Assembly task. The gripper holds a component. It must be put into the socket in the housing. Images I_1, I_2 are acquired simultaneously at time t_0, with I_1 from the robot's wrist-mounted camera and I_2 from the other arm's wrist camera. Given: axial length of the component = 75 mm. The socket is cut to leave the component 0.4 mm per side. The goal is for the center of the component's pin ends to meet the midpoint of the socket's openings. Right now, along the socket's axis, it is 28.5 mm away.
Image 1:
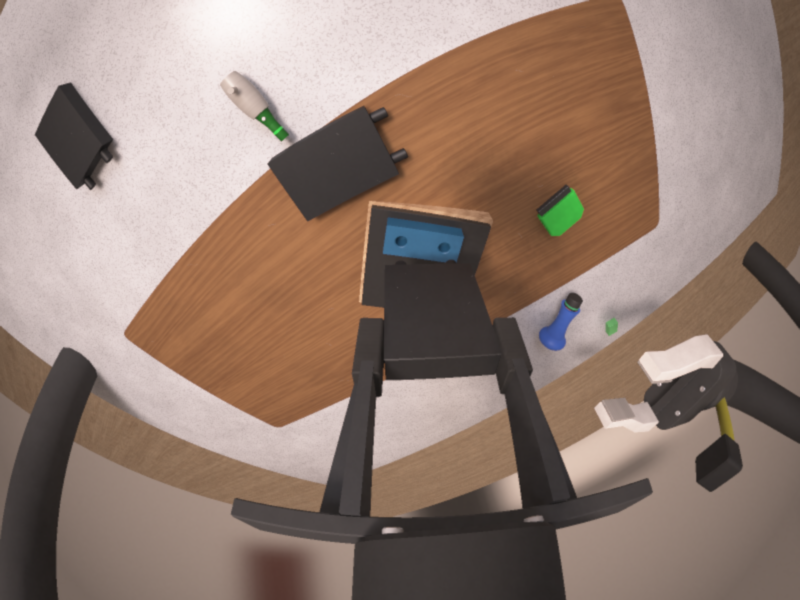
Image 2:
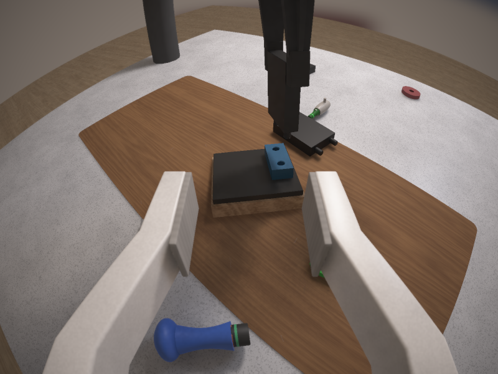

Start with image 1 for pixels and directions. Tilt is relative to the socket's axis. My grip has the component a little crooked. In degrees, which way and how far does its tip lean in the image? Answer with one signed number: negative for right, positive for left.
2.7°

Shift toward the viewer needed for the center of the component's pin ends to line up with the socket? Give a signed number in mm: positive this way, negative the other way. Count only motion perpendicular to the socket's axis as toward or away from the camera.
-3.6

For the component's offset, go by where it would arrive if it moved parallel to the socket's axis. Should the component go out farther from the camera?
Yes

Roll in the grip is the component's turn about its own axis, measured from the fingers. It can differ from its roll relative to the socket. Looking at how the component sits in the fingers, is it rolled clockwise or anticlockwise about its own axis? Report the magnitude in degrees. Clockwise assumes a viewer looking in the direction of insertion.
0.0°

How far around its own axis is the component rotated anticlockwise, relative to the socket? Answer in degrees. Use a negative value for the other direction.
9.2

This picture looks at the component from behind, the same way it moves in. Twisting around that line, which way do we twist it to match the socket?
Clockwise.
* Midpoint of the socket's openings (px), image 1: (422, 245)
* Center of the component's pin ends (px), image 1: (425, 264)
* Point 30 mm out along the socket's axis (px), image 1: (425, 271)
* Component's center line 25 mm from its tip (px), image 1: (430, 291)
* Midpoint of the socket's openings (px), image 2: (278, 155)
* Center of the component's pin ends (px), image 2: (281, 130)
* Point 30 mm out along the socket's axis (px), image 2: (278, 129)
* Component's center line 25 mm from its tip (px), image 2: (282, 107)
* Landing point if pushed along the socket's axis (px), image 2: (281, 155)
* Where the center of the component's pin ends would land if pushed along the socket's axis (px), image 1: (423, 240)

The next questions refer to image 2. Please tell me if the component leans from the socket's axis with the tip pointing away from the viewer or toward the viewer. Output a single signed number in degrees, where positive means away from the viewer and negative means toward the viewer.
2.5

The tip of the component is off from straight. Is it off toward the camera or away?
away
